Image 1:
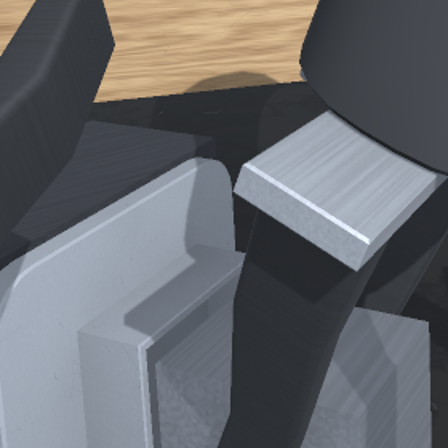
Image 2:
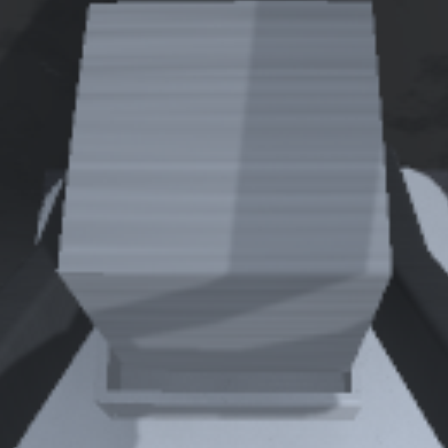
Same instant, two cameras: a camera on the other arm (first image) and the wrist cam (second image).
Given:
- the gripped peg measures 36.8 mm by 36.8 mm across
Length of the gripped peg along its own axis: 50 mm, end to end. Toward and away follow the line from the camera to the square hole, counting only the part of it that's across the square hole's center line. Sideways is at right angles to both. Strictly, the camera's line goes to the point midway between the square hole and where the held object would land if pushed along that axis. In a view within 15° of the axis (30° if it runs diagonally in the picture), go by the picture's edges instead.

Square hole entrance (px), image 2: (229, 276)
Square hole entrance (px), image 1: (206, 381)
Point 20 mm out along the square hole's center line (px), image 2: (224, 234)
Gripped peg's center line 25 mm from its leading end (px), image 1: (299, 415)
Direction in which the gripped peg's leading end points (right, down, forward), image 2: [0.00, 0.46, 0.89]
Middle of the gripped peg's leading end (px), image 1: (209, 391)
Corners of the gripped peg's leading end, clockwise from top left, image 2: (139, 171), (342, 170), (350, 371), (127, 370)
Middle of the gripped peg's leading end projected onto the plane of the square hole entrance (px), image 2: (239, 271)
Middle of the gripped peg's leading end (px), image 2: (239, 267)
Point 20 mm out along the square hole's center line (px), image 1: (277, 399)
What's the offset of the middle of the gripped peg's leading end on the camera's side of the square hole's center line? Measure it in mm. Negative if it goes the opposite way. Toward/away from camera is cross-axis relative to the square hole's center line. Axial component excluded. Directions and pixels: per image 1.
1
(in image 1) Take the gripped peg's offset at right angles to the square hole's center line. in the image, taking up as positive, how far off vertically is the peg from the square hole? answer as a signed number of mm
-2 mm
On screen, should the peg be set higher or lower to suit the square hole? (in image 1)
higher
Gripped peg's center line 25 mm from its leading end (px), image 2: (234, 210)
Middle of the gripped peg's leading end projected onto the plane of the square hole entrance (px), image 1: (202, 389)
